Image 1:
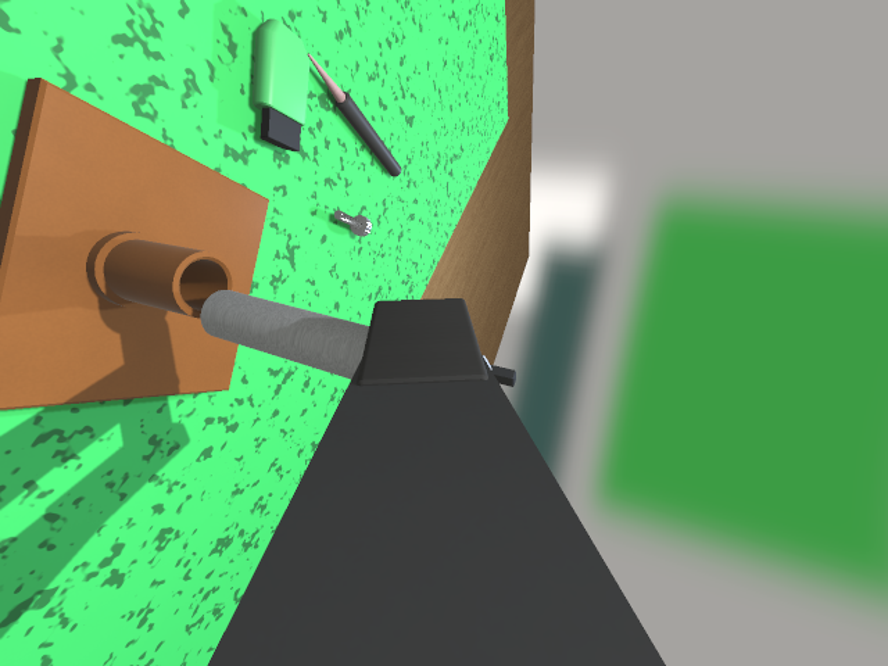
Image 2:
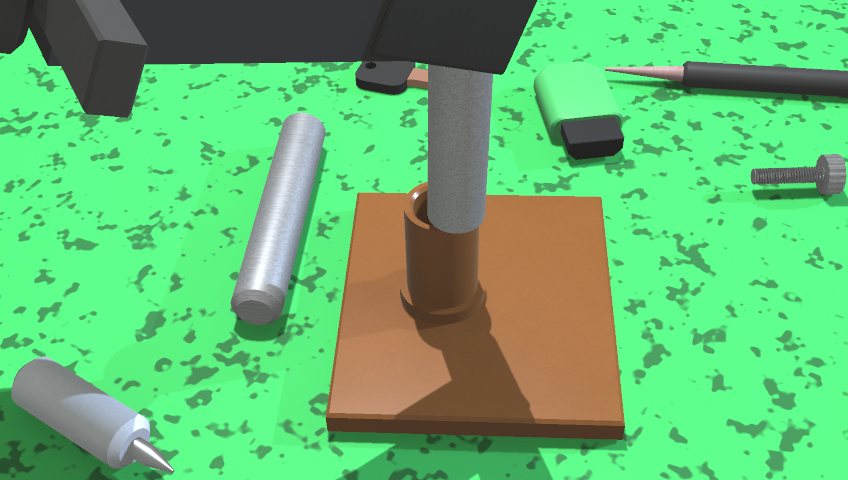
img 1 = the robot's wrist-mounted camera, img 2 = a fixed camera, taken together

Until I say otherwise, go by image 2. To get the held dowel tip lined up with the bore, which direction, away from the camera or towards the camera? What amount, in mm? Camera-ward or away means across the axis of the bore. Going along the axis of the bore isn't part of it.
Away, 6.9 mm
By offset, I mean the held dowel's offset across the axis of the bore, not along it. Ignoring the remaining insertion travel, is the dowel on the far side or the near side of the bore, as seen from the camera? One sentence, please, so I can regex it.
It is on the near side.
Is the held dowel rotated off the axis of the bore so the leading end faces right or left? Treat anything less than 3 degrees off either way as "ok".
ok
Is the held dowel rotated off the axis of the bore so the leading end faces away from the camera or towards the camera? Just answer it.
Away
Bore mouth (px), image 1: [207, 285]
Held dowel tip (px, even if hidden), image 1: [218, 312]
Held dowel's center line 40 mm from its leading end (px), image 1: [335, 345]
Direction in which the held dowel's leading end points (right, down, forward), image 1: [-0.93, -0.23, 0.30]
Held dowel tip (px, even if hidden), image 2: [456, 218]
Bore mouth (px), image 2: [441, 204]
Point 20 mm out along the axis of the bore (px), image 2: [440, 141]
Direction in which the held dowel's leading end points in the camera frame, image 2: [0.00, 0.69, 0.72]
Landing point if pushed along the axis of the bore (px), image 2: [456, 223]
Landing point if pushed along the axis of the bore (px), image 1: [214, 311]
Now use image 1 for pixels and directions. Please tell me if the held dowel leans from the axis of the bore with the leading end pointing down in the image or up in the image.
Up
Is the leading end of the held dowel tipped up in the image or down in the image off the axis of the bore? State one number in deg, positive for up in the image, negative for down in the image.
2
